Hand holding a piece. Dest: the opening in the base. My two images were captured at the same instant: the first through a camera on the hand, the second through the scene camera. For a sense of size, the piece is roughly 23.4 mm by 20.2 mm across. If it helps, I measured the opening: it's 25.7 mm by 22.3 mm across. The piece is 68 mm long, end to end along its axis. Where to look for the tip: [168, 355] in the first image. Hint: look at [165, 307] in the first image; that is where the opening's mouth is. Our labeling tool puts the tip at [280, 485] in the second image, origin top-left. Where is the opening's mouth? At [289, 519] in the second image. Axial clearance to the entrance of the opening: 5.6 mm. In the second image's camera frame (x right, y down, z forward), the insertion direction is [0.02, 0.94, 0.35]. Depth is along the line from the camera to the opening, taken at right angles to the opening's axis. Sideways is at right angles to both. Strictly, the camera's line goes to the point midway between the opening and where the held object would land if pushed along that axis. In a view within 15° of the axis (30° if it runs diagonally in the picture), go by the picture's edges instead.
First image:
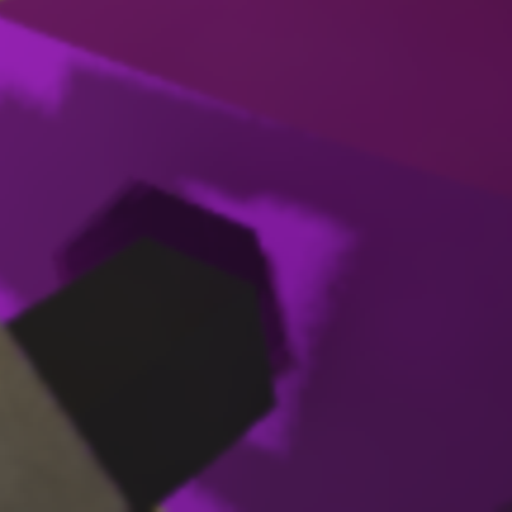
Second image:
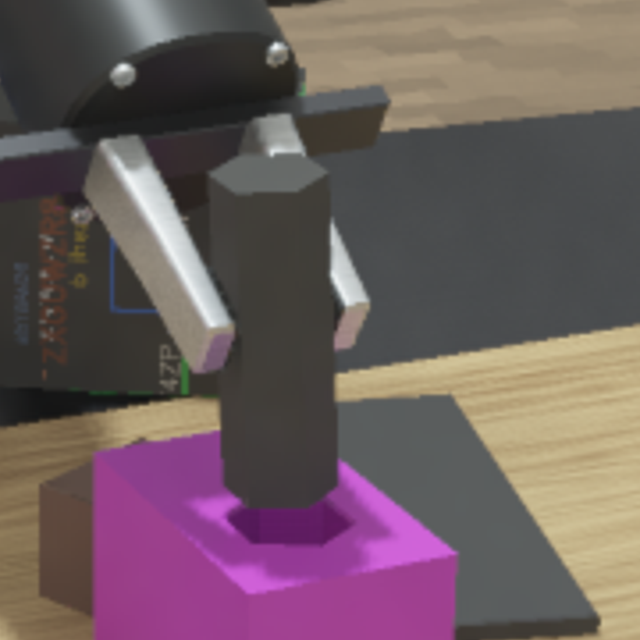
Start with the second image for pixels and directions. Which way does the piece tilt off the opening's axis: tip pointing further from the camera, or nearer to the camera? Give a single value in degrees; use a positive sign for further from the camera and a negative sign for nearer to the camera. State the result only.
2
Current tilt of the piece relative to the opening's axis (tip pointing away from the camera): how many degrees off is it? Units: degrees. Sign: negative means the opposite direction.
2
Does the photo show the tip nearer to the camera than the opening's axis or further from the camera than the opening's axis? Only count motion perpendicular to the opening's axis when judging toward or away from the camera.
further
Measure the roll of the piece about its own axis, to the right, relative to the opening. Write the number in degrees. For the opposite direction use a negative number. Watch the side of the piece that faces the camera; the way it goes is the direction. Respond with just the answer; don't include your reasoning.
0
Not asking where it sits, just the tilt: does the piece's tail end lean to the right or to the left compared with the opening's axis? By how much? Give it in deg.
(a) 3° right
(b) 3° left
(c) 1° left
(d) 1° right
b
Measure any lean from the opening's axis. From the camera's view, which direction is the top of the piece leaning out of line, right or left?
Left
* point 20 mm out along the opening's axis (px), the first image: [28, 411]
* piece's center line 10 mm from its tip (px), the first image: [101, 402]
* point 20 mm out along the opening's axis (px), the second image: [291, 427]
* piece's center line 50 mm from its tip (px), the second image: [271, 256]
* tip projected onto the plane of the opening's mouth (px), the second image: [280, 510]
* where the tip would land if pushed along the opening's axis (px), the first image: [203, 326]
